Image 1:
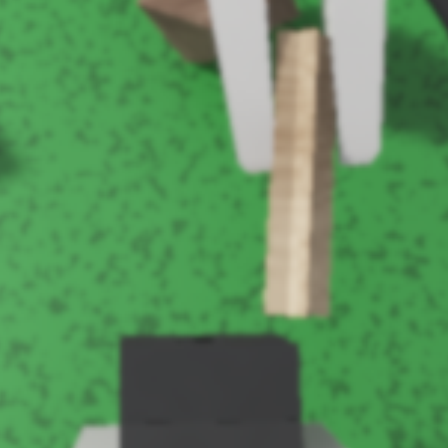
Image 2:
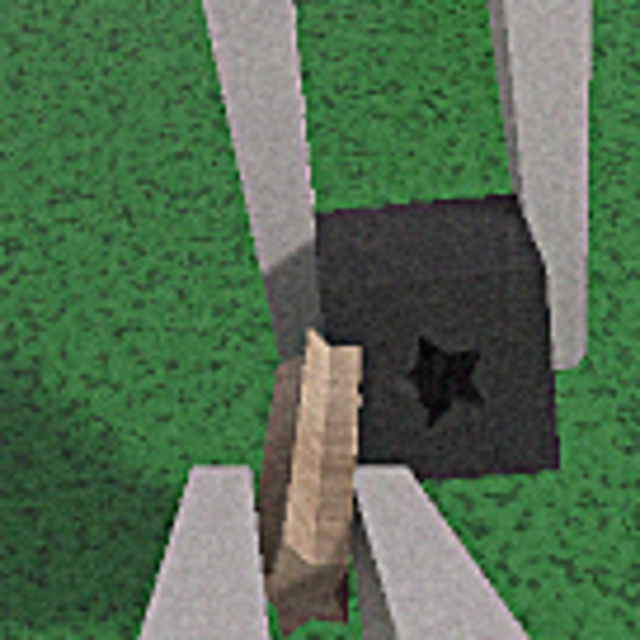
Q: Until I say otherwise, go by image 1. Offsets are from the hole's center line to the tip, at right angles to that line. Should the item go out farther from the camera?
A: Yes
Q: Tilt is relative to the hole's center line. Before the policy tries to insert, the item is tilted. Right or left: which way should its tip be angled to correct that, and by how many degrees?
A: Right, 4 degrees
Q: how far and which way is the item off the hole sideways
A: 13.3 mm right
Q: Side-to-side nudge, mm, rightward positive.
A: -13.3 mm
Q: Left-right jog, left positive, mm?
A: 13.3 mm
